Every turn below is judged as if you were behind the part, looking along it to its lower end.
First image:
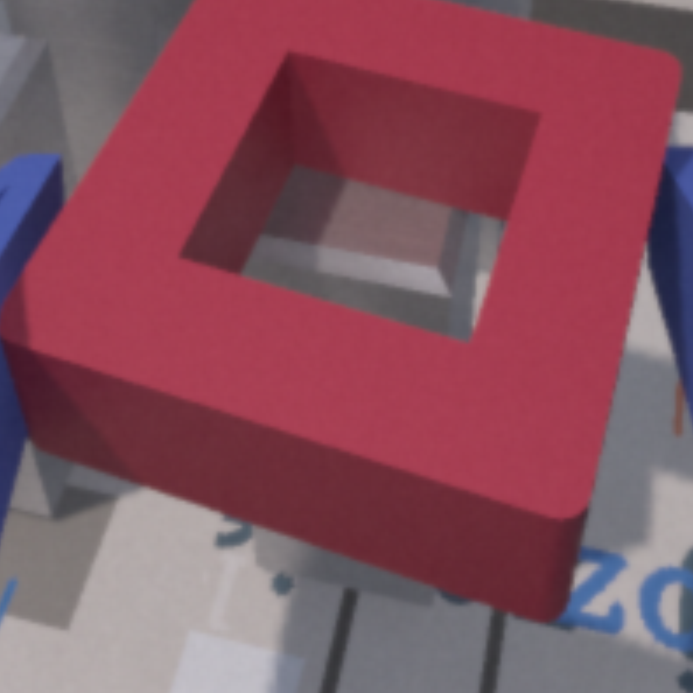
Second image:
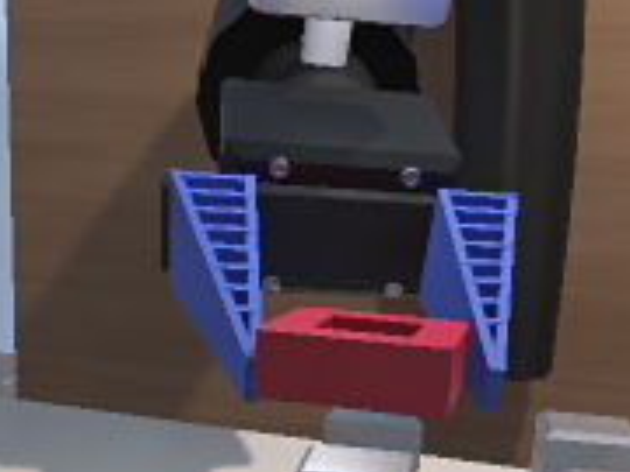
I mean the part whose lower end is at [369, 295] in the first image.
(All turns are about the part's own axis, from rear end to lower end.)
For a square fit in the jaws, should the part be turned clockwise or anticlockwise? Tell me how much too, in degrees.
anticlockwise, 20 degrees
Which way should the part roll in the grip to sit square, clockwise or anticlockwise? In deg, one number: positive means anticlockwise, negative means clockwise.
+20
